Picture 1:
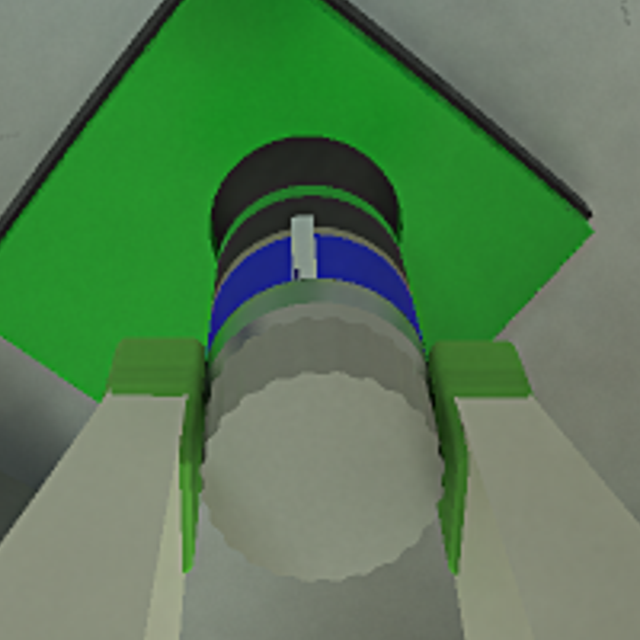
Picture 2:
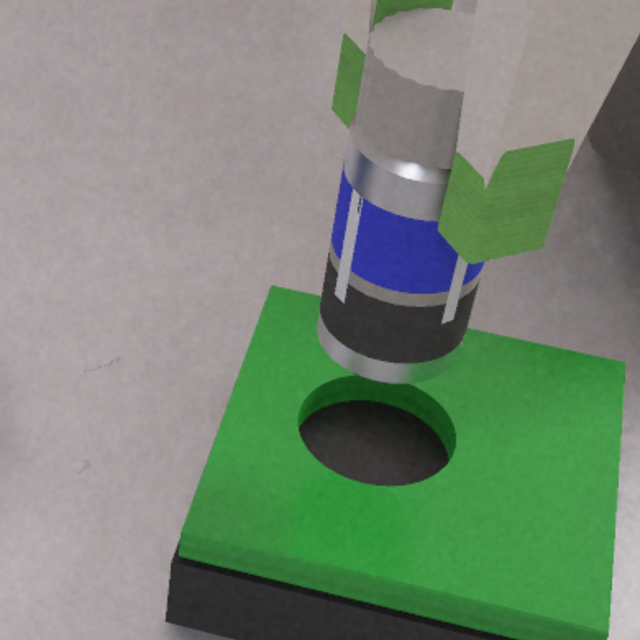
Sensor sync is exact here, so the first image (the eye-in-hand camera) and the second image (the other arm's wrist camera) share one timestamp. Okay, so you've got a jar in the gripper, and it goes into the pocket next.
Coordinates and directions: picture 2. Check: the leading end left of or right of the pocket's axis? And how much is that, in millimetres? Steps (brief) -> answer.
Leading end at [386, 343], pocket at [377, 428]
Gap along the axis ≈ 19.9 mm
Pushed straight in, it lands at [367, 430]
Its miss has a component of 8.5 px left
Scale that way ≈ 5.76 px/mm
Offset = 8.5 / 5.76 = 1.5 mm
=> 1.5 mm left
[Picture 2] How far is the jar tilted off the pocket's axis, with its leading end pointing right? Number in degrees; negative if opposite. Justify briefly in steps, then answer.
Leading end at [386, 343]
50 mm back along its center line: [445, 70]
If it were straight, that would be at [447, 70]
The difference has a component of 1.4 px left
At about 7.25 px/mm, that's 1.4 / 7.25 = 0.2 mm
Its back end leans asin(0.2 / 50) = 0° that way
=> 0
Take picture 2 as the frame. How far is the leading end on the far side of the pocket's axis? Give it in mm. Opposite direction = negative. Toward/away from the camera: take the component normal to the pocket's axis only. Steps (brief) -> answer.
Picture 2: leading end at [386, 343], pocket at [377, 428]
Picture 1: leading end at [309, 267], pocket at [306, 228]
Let g be the gap along the axis, d the offset away from picture 2's camera, and s the offset to the right in picture 2
s ≈ -1.5 mm
In picture 2 it looks 13.9 mm out along the axis: 0.73 g + 0.68 d = 13.9
In picture 1 it looks 0.2 mm across the axis (right is positive): 0.76 d - 0.65 s = 0.2
Solving: g = 20.0 mm, d = -1.0 mm
=> -1.0
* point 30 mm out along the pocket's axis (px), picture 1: [310, 311]
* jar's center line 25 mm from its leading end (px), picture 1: [314, 350]
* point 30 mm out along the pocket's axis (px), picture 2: [407, 293]
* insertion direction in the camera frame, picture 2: [-0.07, 0.70, 0.71]
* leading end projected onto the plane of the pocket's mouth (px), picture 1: [306, 216]
